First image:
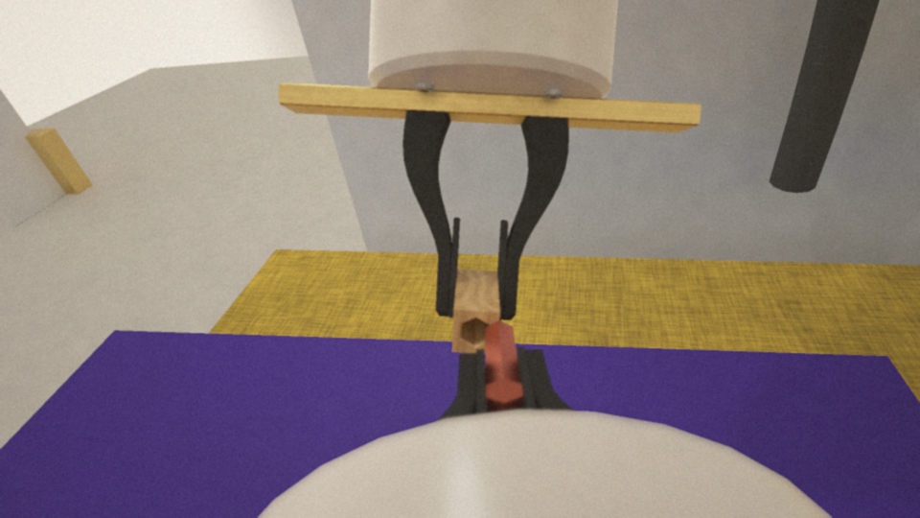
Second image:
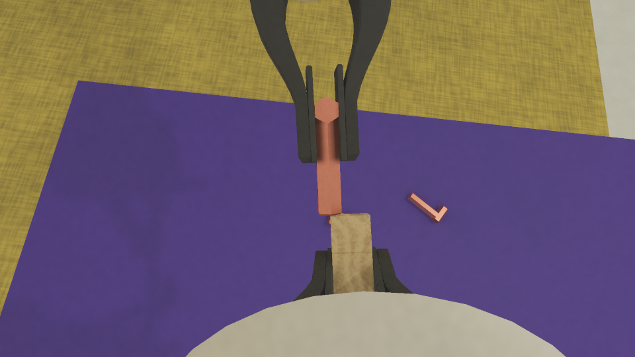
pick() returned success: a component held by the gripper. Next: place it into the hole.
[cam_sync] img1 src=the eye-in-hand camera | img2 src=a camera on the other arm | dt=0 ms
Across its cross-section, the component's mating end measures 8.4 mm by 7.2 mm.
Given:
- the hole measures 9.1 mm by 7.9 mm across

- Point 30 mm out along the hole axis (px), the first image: (473, 413)
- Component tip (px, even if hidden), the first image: (499, 333)
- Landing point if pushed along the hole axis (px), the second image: (329, 215)
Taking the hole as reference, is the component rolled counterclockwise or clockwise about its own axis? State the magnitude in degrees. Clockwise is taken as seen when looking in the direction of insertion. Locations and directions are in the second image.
7° counterclockwise
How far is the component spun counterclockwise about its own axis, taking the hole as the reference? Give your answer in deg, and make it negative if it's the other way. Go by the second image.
7
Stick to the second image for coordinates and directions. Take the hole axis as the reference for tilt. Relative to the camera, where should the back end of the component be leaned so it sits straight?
Away from the camera
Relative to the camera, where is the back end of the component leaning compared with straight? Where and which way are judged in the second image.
Toward the camera
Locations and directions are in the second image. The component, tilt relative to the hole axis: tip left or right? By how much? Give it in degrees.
0°
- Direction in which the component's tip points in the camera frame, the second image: [0.04, 1.00, 0.06]
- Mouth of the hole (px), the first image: (475, 332)
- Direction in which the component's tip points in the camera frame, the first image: [0.04, -0.31, 0.95]
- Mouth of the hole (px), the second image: (349, 214)
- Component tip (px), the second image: (329, 213)
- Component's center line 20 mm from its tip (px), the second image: (327, 152)
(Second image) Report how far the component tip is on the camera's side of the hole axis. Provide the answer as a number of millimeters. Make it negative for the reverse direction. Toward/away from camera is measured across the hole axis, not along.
0.5
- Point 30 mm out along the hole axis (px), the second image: (345, 123)
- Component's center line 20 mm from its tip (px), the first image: (502, 374)
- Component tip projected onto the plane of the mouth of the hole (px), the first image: (499, 332)
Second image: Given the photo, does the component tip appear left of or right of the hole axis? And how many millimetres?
6.4 mm left
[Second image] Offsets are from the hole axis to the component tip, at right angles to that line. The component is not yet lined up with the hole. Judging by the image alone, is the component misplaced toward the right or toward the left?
Toward the left
